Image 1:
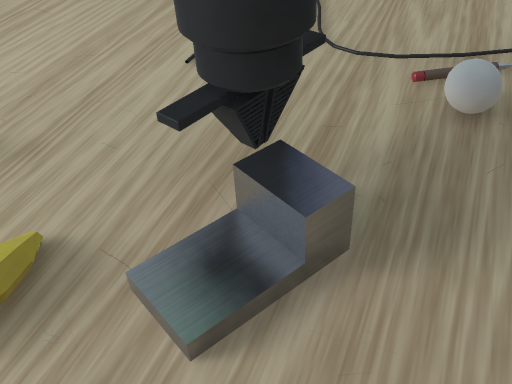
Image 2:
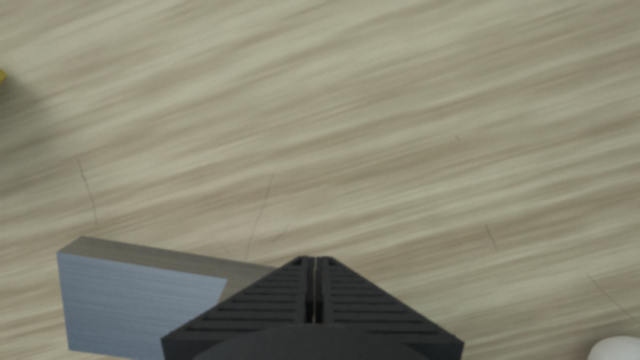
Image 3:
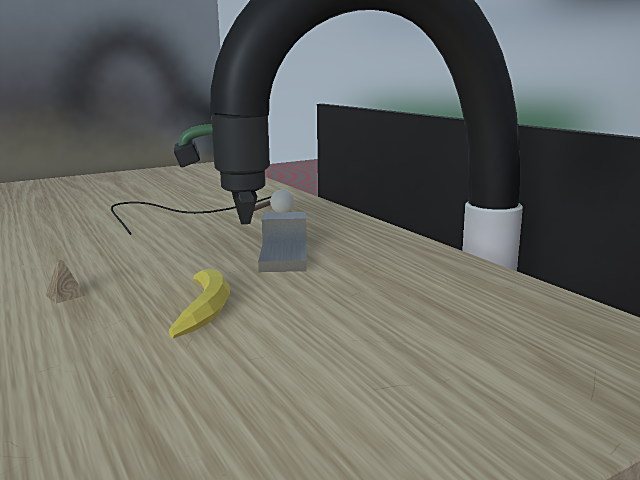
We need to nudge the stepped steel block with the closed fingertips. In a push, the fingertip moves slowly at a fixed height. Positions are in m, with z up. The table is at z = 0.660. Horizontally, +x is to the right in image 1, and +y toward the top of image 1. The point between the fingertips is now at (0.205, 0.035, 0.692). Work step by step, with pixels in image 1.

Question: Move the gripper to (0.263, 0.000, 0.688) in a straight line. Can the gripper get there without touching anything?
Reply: Path of the gripper's tip: (254, 141) to (354, 177)
Height above the table: 0.032 m to 0.028 m
After 0.015 m, a finger hits the stepped steel block at (271, 144).
Answer: No
